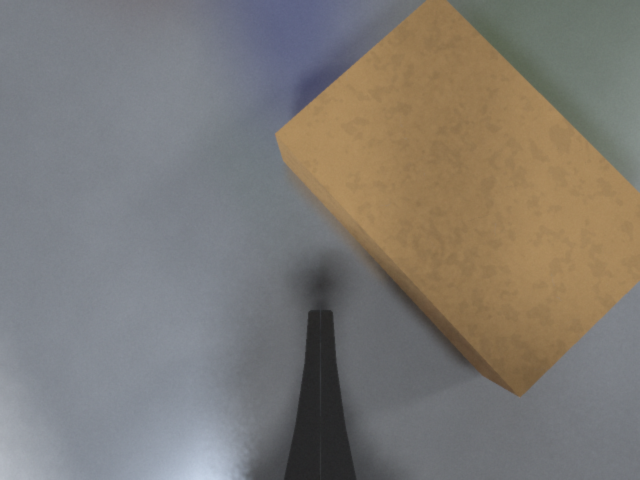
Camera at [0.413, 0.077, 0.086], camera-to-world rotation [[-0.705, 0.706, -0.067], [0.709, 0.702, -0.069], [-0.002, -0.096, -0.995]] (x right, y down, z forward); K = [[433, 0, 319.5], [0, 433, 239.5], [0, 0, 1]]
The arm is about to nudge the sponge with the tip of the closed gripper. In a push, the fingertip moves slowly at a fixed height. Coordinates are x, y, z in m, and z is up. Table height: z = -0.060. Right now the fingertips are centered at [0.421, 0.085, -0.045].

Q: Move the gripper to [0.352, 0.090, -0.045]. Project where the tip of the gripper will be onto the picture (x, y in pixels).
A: [490, 170]

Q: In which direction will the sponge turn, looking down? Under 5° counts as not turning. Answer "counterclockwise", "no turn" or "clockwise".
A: no turn

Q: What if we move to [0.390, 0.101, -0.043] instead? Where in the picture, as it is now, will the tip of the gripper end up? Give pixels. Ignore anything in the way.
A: [433, 282]

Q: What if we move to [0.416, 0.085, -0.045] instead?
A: [333, 309]
